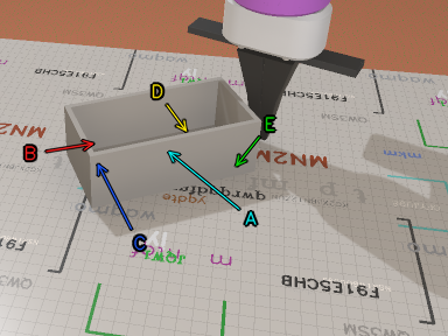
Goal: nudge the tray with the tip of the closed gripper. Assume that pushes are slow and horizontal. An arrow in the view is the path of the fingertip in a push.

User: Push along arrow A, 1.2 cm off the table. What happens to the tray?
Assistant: It slides, and turns counterclockwise by about 15° (seen from above).
